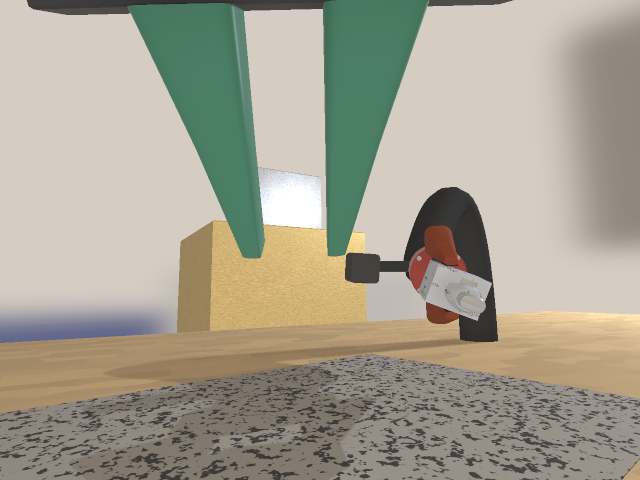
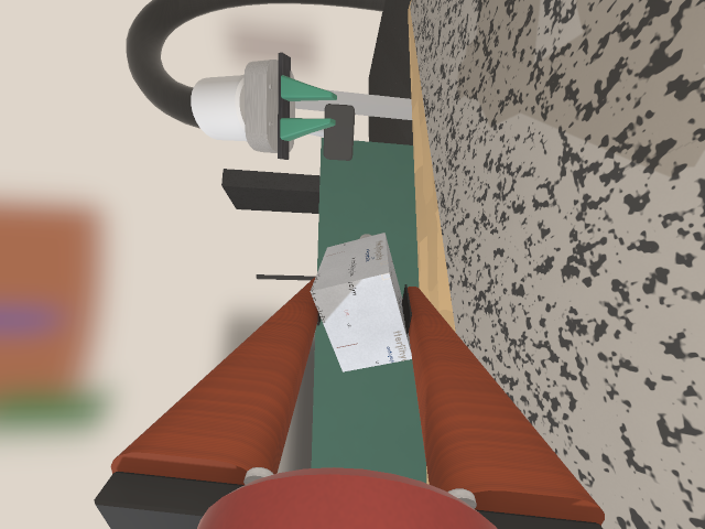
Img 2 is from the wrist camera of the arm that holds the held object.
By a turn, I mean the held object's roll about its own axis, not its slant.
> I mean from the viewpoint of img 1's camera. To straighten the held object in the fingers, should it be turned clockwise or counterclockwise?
Counterclockwise

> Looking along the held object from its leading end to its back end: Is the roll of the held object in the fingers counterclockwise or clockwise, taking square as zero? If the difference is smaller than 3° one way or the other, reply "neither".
Clockwise

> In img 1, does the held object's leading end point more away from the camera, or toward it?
Toward
